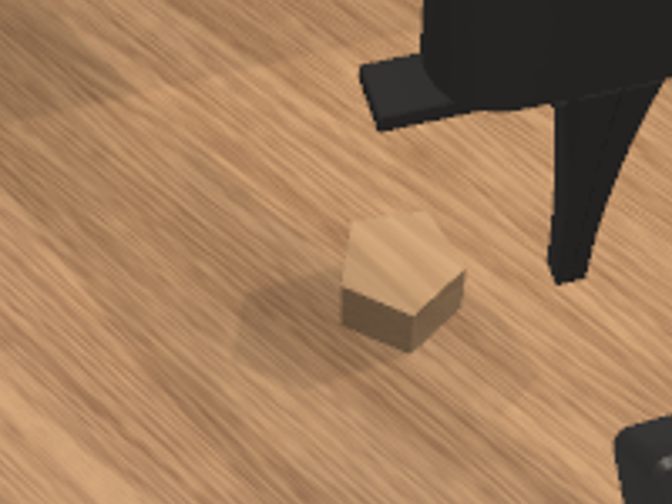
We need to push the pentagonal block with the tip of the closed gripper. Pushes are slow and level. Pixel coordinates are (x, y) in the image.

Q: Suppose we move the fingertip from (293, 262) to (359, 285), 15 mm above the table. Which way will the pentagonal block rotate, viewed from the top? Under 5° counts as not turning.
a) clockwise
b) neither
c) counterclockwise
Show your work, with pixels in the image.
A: In the image, it goes mostly right.
The center of mass is at (398, 279). Projected to the push's height, it's at (399, 274).
The push's line passes below the center of mass.
Pushing right, below the center of mass, turns it counterclockwise.
Answer: c
